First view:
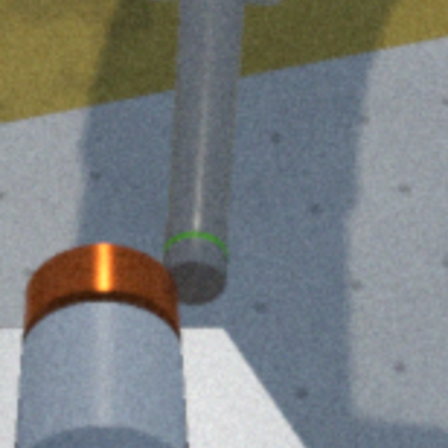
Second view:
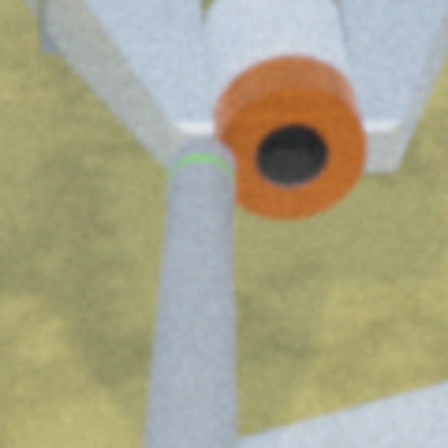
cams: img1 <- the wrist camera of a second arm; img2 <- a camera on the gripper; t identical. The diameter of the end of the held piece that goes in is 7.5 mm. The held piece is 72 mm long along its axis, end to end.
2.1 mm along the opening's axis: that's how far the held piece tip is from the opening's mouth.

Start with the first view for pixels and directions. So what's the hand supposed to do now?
Tilt the held piece's back end 5.4 deg left, pivoting on its tip. Move the held piece 10.4 mm left. Then guide it straight in.
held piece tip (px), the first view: (193, 283)
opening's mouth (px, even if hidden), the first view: (101, 299)
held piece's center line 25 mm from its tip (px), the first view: (202, 141)
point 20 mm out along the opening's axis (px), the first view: (101, 181)
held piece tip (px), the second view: (201, 165)
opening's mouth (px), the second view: (292, 156)
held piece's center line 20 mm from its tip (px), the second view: (197, 277)
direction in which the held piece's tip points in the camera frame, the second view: [0.03, -0.77, 0.64]
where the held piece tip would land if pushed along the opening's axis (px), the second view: (200, 154)
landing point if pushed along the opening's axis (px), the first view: (194, 297)
